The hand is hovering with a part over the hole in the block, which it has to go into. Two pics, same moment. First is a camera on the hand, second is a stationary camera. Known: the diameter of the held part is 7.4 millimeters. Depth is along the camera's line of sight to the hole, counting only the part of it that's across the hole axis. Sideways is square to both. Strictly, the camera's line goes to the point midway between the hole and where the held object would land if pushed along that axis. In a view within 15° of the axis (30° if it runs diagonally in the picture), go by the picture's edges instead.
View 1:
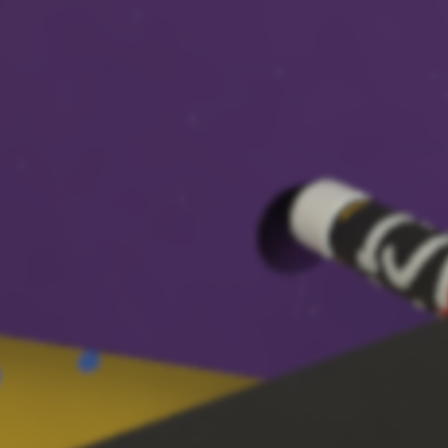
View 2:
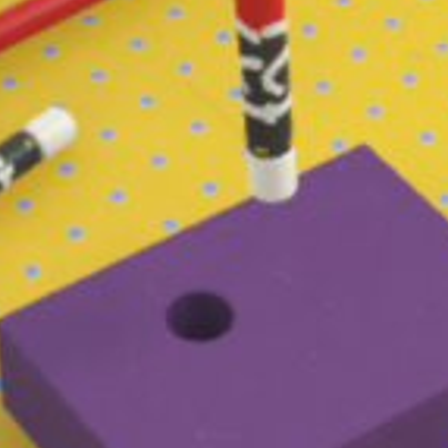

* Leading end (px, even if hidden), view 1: (318, 211)
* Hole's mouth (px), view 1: (300, 230)
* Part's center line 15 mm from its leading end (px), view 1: (380, 242)
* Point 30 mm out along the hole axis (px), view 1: (401, 278)
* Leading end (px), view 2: (273, 189)
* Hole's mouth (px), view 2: (199, 314)
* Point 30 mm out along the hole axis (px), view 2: (198, 181)
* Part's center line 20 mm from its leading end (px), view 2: (266, 93)
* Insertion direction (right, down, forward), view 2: [-0.04, 0.66, 0.75]
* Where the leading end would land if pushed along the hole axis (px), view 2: (269, 304)
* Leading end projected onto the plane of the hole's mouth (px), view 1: (237, 175)
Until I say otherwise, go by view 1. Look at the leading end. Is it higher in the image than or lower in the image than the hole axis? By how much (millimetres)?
2.8 mm higher
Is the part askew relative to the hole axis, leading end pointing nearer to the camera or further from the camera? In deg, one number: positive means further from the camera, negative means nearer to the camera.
-4
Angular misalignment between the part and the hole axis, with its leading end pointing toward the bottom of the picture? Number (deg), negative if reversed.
-1
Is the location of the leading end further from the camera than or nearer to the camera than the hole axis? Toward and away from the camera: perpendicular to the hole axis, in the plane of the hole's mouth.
Nearer
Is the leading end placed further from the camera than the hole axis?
No
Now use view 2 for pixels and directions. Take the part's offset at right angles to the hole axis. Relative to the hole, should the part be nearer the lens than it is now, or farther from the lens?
Nearer
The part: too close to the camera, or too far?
Too far
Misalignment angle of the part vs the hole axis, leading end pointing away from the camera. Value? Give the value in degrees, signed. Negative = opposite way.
1
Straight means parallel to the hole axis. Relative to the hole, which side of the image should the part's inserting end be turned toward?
Left
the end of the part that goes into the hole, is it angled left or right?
right
